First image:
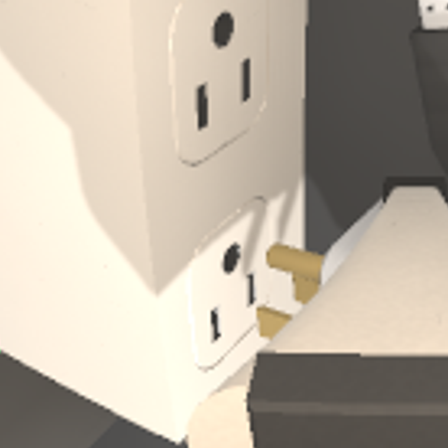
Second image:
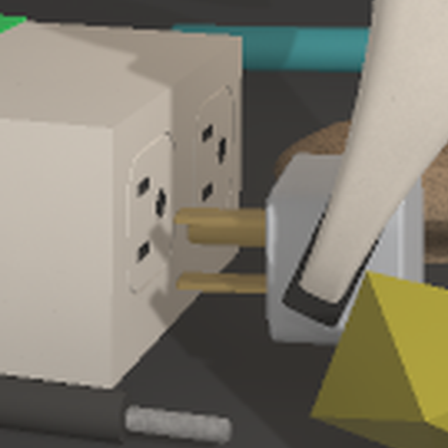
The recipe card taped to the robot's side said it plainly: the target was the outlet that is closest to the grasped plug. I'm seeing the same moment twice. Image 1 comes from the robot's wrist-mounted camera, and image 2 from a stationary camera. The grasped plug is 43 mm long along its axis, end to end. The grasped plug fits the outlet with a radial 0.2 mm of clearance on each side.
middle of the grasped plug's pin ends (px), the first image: (274, 280)
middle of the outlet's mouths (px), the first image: (233, 283)
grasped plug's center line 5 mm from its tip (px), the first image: (296, 287)
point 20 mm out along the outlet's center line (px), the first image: (325, 317)
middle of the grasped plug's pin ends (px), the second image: (183, 240)
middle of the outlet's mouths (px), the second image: (151, 211)
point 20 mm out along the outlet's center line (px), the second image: (254, 222)
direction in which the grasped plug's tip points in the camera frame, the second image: [-0.96, 0.00, 0.29]
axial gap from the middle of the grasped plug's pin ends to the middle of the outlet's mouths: 6.2 mm
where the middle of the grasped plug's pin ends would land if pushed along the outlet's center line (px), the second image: (151, 236)
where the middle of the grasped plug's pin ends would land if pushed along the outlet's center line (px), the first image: (247, 270)

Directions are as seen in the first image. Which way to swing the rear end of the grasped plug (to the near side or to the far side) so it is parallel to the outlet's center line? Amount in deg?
far side, 5°

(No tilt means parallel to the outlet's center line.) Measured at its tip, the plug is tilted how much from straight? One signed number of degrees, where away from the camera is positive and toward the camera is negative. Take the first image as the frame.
+5°

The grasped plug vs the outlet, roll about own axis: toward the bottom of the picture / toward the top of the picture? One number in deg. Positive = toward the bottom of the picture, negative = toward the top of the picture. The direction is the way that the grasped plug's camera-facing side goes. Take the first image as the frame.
0

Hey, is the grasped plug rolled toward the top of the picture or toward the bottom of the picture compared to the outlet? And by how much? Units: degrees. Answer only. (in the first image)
0°

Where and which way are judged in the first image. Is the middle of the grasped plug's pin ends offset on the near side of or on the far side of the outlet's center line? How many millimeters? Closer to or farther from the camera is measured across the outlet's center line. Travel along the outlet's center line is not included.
far side, 3.7 mm

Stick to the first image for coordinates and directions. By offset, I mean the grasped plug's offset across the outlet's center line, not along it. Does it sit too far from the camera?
Yes.

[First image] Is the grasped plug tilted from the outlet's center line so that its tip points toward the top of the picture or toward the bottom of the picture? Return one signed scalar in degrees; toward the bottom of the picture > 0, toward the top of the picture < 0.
2
